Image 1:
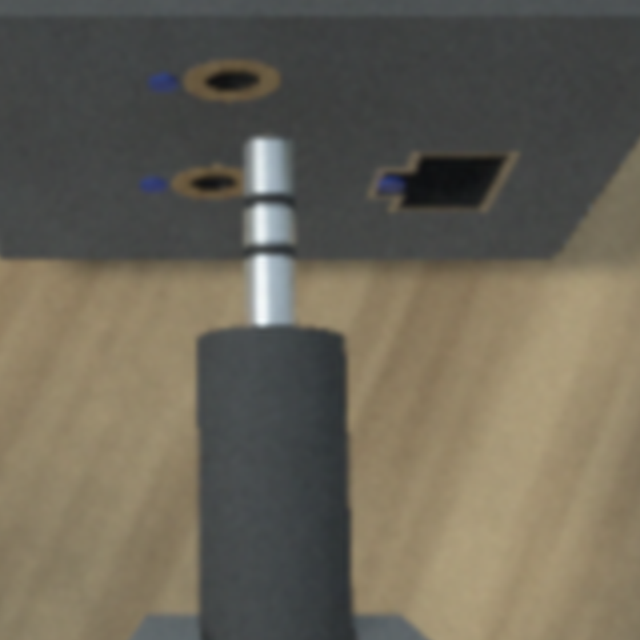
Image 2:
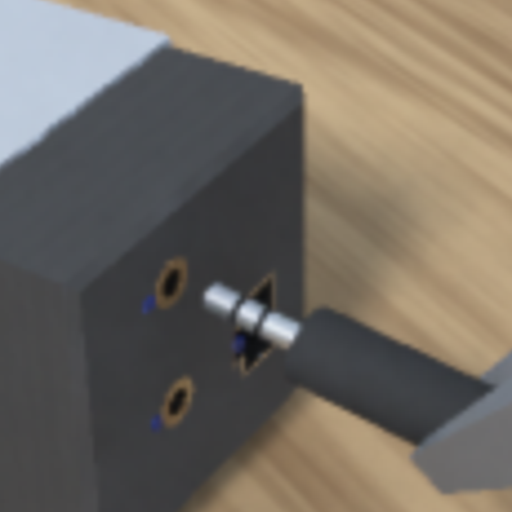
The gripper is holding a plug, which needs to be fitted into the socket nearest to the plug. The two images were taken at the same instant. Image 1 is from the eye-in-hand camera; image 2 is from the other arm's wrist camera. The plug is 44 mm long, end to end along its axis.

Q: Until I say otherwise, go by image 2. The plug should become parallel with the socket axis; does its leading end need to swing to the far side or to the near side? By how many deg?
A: far side, 4°

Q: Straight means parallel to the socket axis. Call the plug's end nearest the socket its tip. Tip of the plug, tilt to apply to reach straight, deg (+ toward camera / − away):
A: -4°

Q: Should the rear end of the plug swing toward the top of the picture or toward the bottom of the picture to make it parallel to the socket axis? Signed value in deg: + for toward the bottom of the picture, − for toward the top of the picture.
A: -5

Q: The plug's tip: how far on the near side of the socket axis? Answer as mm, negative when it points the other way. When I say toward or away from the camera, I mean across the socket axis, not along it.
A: -3

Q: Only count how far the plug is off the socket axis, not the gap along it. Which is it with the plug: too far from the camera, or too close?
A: Too far from the camera, 3 mm.

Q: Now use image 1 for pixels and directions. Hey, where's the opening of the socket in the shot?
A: x=232, y=80

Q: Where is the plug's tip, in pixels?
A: x=268, y=139

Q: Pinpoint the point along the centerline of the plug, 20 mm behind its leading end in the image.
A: x=272, y=427

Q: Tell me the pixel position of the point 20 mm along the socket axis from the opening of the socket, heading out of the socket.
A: x=241, y=360

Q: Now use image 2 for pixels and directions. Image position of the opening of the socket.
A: x=171, y=283

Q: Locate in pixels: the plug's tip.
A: x=208, y=294

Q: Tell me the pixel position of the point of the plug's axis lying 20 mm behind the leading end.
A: x=352, y=366

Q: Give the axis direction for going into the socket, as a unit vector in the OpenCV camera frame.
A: [-0.74, -0.29, 0.61]

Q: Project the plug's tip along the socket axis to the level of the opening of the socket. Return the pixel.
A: x=183, y=285

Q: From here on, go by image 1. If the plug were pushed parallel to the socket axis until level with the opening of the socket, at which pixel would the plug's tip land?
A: x=266, y=92

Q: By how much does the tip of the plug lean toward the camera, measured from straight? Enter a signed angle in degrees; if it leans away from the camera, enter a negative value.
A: 6°
